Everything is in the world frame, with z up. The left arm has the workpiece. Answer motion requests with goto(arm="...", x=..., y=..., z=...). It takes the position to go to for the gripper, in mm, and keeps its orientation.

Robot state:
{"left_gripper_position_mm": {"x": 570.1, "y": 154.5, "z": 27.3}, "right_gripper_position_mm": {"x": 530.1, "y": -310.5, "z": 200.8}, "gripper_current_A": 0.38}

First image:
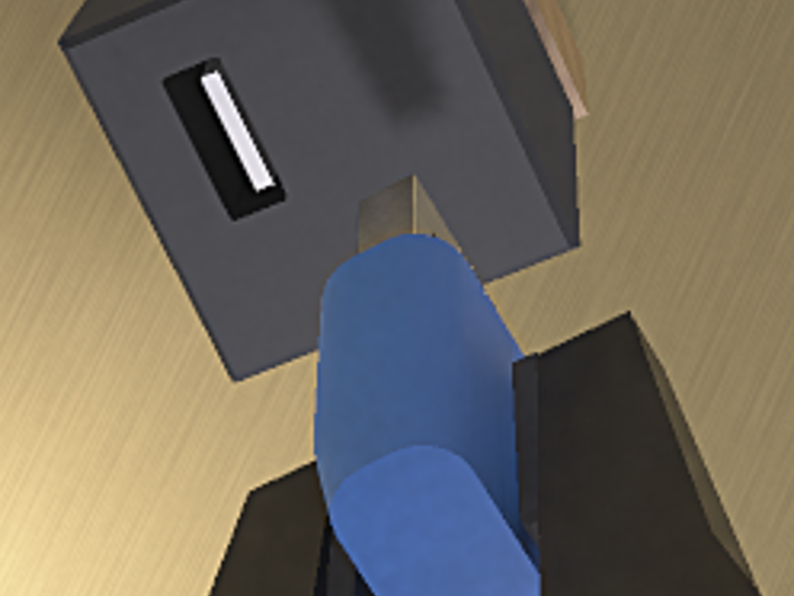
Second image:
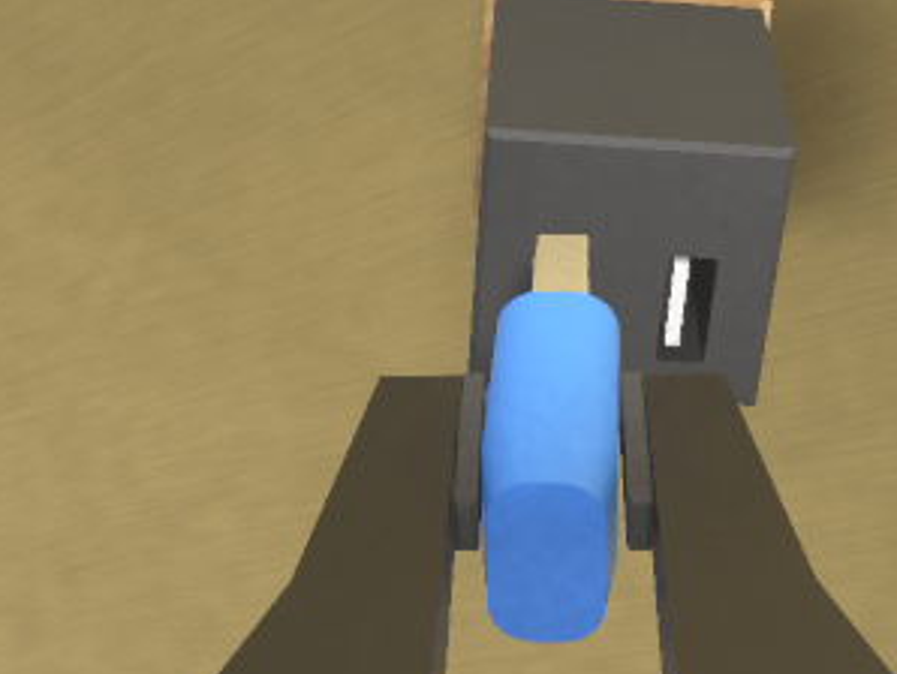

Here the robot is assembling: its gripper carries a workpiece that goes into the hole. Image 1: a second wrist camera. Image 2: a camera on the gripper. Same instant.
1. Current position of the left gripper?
{"x": 570.1, "y": 154.5, "z": 27.3}
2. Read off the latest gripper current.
0.38 A
